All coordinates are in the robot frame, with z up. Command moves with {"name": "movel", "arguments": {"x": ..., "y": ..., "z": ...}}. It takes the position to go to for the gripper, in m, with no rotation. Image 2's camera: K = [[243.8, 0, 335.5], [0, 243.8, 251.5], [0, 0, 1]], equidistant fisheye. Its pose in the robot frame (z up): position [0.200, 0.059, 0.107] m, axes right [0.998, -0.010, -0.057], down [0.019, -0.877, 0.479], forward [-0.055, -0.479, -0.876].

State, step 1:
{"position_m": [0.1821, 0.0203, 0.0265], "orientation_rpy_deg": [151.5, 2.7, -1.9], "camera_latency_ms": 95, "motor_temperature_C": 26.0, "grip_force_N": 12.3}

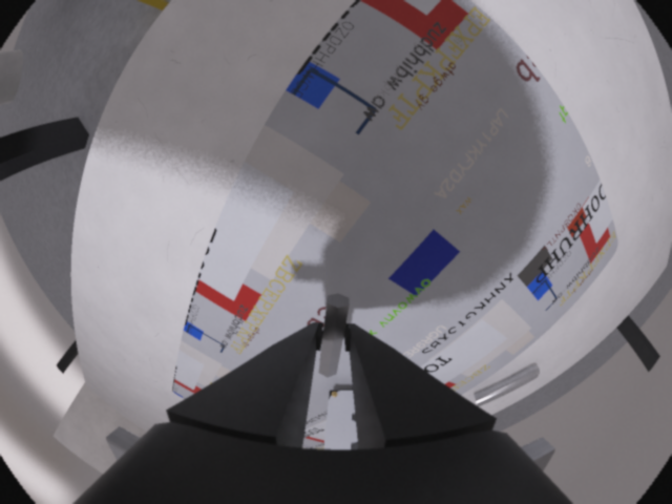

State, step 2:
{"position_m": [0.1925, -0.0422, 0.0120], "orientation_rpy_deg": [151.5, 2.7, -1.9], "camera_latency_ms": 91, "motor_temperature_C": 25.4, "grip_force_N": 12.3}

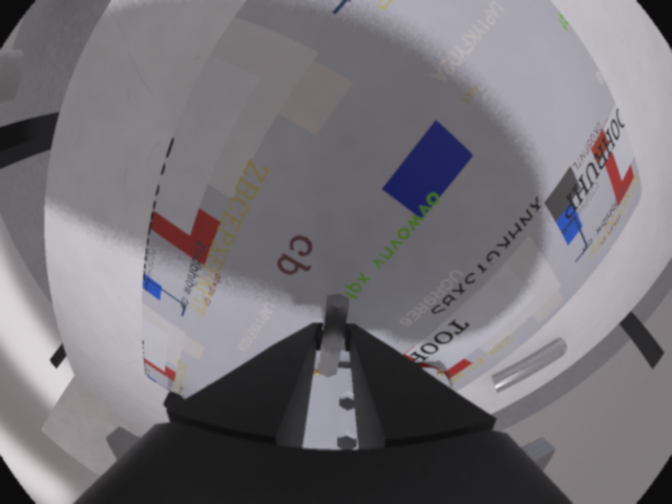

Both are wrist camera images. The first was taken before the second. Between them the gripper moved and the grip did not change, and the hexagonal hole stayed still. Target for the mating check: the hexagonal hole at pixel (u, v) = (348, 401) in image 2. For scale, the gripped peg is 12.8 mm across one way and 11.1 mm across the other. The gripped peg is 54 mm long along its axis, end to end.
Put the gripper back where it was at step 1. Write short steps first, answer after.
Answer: Now at [0.1925, -0.0422, 0.0120]
Move by [-0.0104, 0.0625, 0.0145]
x: 0.1925 - 0.0104 = 0.1821
y: -0.0422 + 0.0625 = 0.0203
z: 0.0120 + 0.0145 = 0.0265
Final answer: {"name": "movel", "arguments": {"x": 0.1821, "y": 0.0203, "z": 0.0265}}
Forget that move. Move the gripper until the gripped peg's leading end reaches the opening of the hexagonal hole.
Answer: {"name": "movel", "arguments": {"x": 0.2064, "y": -0.0675, "z": 0.0215}}
